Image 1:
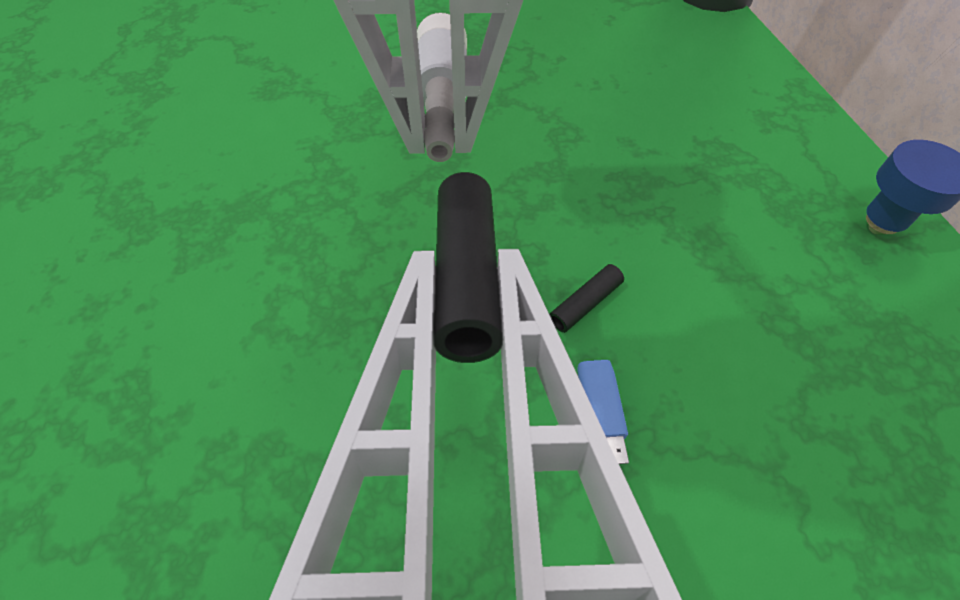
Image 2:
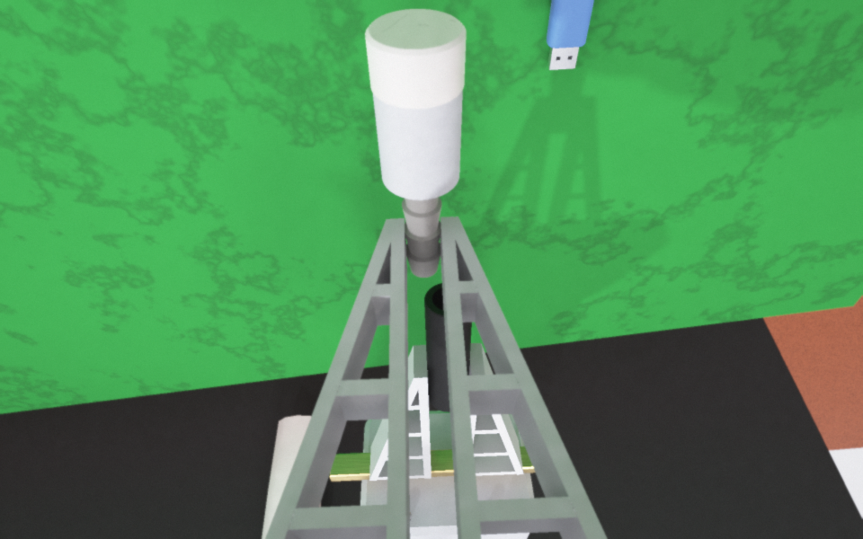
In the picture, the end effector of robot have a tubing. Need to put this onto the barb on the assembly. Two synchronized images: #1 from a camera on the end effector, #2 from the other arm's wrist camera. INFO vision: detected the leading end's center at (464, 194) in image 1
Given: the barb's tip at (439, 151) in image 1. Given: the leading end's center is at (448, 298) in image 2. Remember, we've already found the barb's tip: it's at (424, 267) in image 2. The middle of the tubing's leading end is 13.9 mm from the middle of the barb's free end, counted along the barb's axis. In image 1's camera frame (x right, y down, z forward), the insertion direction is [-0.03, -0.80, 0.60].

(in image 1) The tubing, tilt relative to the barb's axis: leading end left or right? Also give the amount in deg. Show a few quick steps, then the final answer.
Leading end at (464, 194)
30 mm back along its center line: (467, 286)
If it were straight, that would be at (467, 296)
The difference has a component of 0.3 px left
At about 5.06 px/mm, that's 0.3 / 5.06 = 0.1 mm
Its tail end leans asin(0.1 / 30) = 0° that way
So: 0 degrees

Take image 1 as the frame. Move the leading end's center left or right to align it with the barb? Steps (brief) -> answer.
Leading end at (464, 194), barb at (439, 151)
Gap along the axis ≈ 13.9 mm
Pushed straight on, it lands at (463, 155)
Its miss has a component of 24.5 px right
Scale that way ≈ 4.07 px/mm
Offset = 24.5 / 4.07 = 6.0 mm
So: left

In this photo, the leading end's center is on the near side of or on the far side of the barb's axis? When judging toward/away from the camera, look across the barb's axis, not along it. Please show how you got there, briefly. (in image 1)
Image 1: leading end at (464, 194), barb at (439, 151)
Image 2: leading end at (448, 298), barb at (424, 267)
Let g be the gap along the axis, d the offset away from image 1's camera, and s the offset to the right in image 1
s ≈ 6.0 mm
In image 1 it looks 9.3 mm out along the axis: 0.62 g + 0.79 d - 0.03 s = 9.3
In image 2 it looks 8.2 mm out along the axis: 0.66 g - 0.75 d - 0.03 s = 8.2
Solving: g = 13.9 mm, d = 1.1 mm
So: far side

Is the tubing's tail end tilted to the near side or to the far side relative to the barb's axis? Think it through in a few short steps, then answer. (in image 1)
Leading end at (464, 194)
30 mm back along its center line: (467, 286)
If it were straight, that would be at (467, 296)
The difference has a component of 9.5 px to the near side
At about 3.1 px/mm, that's 9.5 / 3.1 = 3.1 mm
Its tail end leans asin(3.1 / 30) = 6° that way, so its leading end points to the far side
So: near side
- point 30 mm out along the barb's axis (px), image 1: (437, 241)
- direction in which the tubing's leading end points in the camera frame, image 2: [-0.02, -0.73, -0.68]
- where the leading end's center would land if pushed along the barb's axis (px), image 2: (449, 262)

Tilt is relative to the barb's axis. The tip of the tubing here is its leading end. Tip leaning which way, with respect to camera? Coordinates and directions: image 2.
Away from the camera.

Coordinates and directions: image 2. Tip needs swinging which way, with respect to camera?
Toward the camera.
